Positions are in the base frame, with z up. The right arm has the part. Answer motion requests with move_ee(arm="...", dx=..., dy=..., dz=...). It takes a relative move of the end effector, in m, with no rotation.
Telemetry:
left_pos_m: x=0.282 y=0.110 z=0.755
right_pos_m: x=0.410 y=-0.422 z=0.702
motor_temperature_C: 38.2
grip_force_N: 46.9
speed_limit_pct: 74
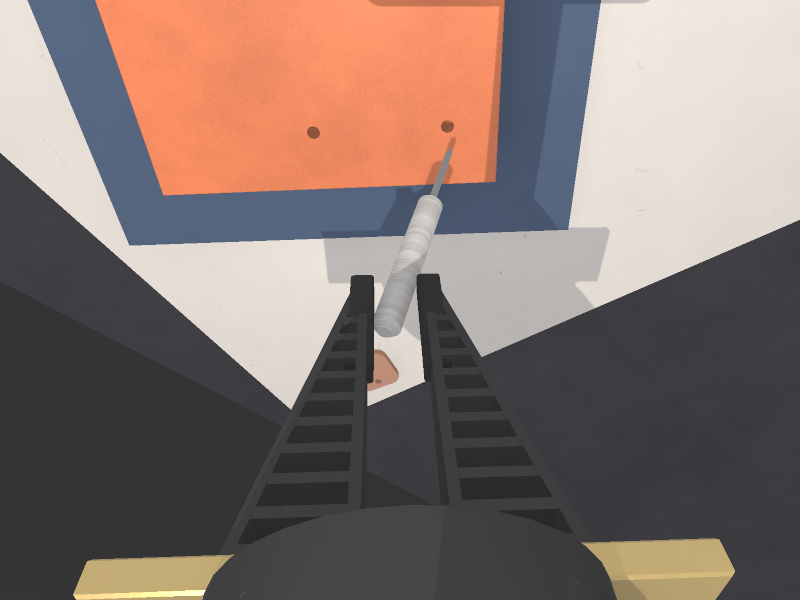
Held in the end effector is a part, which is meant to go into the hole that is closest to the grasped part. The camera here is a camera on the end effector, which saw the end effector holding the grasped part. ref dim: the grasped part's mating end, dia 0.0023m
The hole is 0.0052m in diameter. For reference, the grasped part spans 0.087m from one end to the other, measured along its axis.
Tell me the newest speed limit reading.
74%

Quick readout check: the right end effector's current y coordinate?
-0.422 m

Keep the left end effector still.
move_ee(arm="left", dx=0.000, dy=0.000, dz=0.000)
